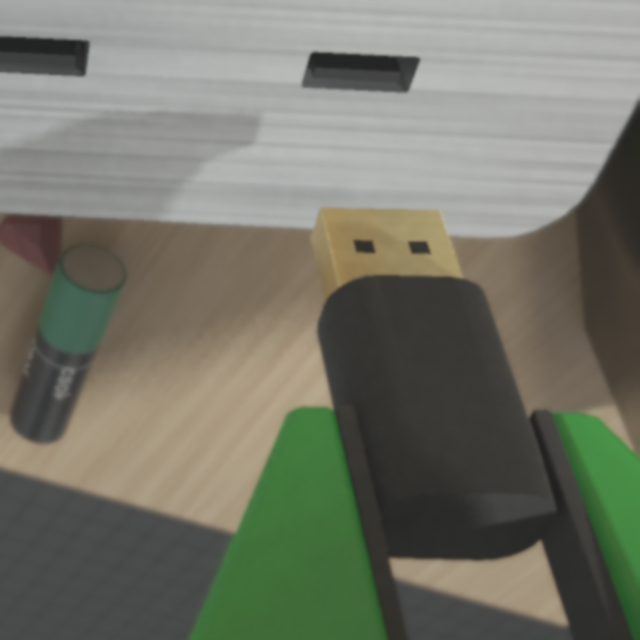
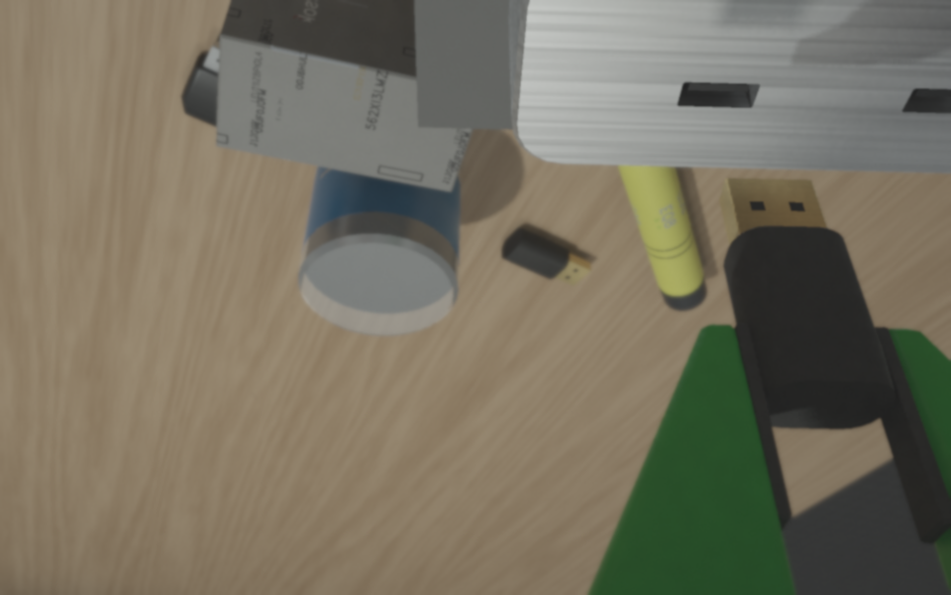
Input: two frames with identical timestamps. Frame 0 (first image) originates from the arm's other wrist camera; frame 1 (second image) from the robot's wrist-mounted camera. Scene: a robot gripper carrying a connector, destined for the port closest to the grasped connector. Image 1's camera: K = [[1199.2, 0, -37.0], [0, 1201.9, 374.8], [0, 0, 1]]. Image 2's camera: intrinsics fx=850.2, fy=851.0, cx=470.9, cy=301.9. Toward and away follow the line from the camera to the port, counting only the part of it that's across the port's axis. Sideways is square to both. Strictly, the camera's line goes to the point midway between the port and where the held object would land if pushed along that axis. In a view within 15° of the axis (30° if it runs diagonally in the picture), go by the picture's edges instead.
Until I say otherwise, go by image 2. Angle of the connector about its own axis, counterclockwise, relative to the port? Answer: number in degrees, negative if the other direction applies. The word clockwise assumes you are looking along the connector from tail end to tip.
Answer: 1

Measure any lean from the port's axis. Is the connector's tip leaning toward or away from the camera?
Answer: It's leaning away from the camera.

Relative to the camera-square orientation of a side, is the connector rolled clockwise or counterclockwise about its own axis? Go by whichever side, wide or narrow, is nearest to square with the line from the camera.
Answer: clockwise

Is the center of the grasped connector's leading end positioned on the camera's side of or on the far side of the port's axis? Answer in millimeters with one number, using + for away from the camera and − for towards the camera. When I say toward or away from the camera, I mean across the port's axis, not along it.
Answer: -0.9
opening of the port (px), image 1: (360, 72)
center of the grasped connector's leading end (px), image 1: (374, 223)
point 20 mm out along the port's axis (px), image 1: (394, 188)
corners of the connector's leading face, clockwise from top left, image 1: (319, 205), (441, 207), (427, 240), (309, 238)
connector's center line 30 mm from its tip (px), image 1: (442, 468)
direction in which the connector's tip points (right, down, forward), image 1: [0.03, -0.77, 0.64]
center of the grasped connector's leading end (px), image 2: (764, 189)
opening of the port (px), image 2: (718, 95)
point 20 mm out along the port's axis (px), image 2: (741, 183)
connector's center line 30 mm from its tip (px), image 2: (813, 363)
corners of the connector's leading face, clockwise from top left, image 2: (725, 176), (812, 178), (802, 202), (718, 200)
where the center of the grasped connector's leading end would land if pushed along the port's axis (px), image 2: (734, 85)
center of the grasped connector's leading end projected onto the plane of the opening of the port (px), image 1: (336, 86)

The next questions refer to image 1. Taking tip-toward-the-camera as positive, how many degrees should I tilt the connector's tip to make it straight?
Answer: -2 degrees
